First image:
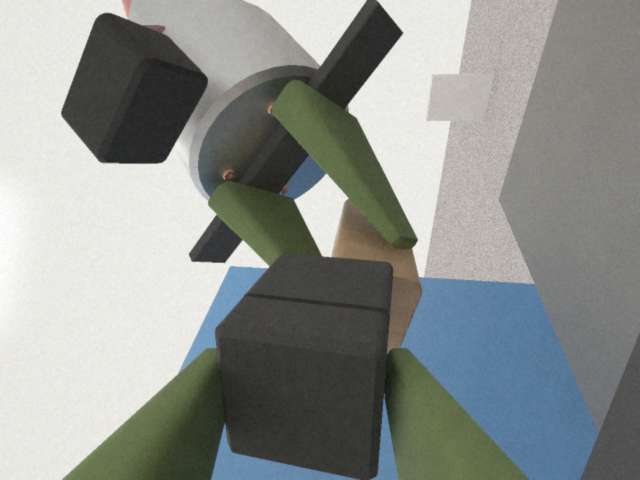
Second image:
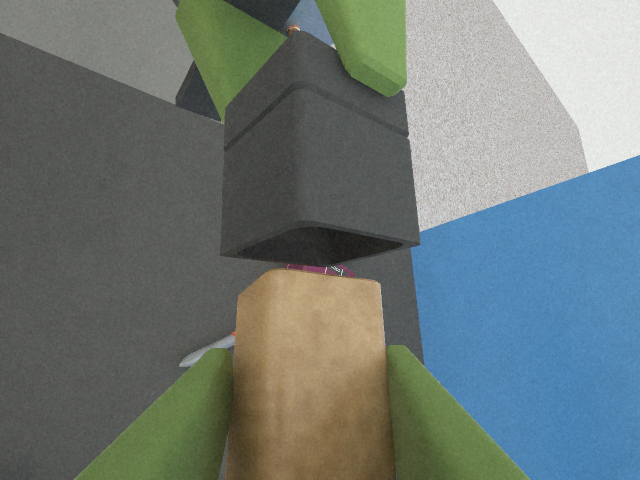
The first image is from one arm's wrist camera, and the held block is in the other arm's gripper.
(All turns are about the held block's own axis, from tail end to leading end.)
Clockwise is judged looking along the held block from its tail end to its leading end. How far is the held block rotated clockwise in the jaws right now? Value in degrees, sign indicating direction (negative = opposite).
+26.7
